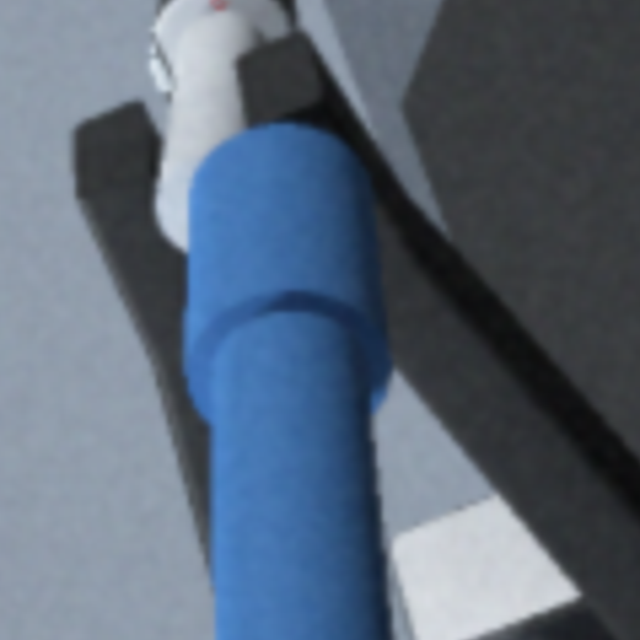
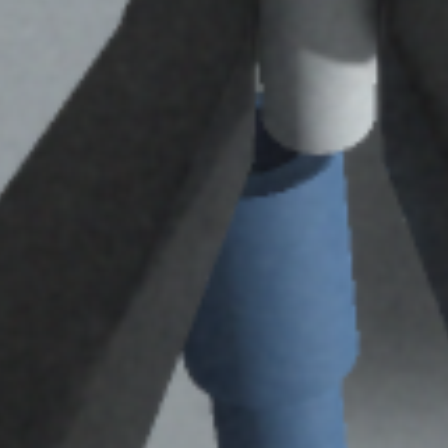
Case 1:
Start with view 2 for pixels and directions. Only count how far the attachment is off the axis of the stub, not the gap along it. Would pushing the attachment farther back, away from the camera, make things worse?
No
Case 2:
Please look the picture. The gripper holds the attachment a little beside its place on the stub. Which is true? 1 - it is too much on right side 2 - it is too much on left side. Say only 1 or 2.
2
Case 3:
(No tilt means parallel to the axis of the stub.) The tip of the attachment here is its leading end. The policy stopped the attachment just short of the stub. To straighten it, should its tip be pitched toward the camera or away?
Its tip should be pitched toward the camera.
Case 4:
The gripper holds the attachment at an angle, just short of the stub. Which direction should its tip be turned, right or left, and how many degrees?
Right, 3.7 degrees
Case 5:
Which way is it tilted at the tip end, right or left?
left
